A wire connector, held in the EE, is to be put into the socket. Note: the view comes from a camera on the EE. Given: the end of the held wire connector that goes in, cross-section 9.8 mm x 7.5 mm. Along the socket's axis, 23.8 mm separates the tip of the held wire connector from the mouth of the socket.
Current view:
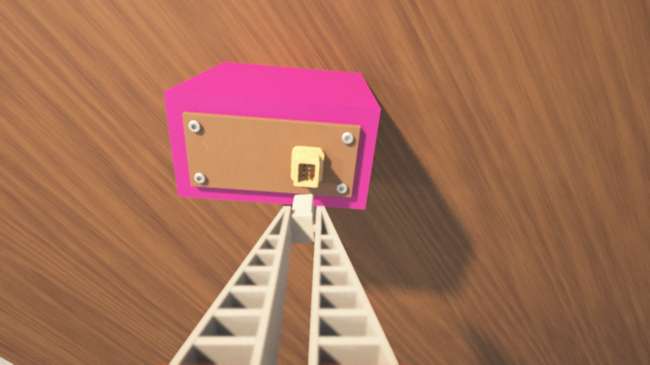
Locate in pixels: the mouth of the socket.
(306, 173)

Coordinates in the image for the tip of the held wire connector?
(305, 205)

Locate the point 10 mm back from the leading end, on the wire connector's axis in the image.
(303, 217)

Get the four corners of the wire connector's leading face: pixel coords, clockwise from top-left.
(294, 194), (313, 193), (315, 215), (296, 216)

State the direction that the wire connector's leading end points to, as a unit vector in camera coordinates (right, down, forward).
[0.00, -0.42, 0.91]

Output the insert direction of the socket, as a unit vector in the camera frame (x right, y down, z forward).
[0.00, -0.45, 0.89]

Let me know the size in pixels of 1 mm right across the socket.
2.2

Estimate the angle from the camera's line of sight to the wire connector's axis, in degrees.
29°

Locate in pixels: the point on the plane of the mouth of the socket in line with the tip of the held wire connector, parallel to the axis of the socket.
(307, 178)

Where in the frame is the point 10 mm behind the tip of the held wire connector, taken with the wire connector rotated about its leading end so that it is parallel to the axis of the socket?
(303, 218)

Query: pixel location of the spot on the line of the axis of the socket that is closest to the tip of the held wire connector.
(303, 199)

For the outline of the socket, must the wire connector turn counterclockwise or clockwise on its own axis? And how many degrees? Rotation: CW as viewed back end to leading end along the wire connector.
Clockwise, 8°

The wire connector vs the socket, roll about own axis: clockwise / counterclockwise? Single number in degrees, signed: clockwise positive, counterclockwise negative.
-8

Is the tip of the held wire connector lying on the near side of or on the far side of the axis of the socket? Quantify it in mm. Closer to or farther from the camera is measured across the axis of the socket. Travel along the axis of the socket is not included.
Far side, 2.5 mm

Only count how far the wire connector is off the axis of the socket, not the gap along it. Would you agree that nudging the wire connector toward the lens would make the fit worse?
No

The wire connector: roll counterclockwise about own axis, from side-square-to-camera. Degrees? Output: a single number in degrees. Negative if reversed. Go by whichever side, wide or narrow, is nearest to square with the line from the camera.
11

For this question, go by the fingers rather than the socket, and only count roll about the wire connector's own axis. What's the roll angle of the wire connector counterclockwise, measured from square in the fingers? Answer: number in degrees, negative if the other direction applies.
4

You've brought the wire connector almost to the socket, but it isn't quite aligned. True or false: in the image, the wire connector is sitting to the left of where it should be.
False

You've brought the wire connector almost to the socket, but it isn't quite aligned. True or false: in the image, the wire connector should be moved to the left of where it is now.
True

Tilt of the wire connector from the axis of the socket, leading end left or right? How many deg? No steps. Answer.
0°

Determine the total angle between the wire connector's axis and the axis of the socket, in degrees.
2°
